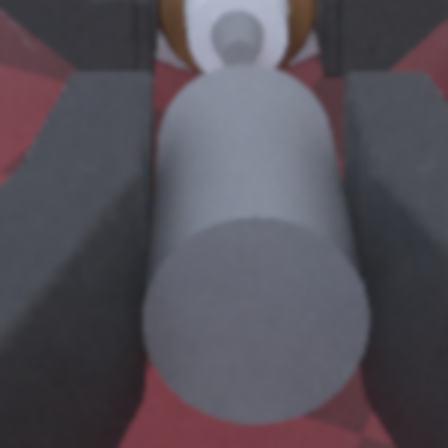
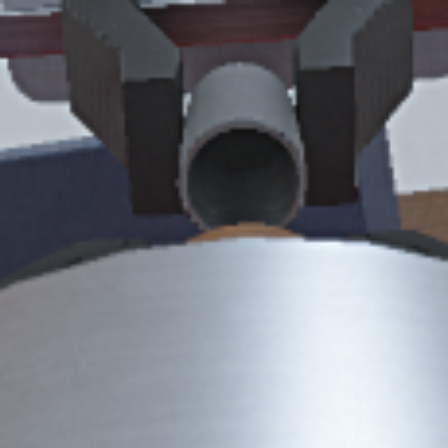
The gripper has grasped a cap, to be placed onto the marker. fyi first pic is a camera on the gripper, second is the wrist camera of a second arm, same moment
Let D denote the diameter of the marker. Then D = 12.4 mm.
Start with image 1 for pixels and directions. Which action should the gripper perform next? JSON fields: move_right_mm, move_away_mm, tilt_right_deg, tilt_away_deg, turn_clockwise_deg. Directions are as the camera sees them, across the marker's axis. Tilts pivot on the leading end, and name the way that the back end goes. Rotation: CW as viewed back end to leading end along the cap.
{"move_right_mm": -0.2, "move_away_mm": -0.1, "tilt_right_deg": 0, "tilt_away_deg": 0, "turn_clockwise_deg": 0}
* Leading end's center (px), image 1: [245, 146]
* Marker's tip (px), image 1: [238, 57]
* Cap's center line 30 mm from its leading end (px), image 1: [253, 286]
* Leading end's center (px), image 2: [242, 183]
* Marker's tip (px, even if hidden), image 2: [246, 253]
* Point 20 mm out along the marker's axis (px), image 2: [245, 199]
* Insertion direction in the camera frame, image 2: [-0.04, 0.36, -0.93]
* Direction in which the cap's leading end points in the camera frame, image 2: [-0.04, 0.36, -0.93]
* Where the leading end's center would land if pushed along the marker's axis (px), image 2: [244, 254]
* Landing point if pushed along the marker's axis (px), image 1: [240, 57]
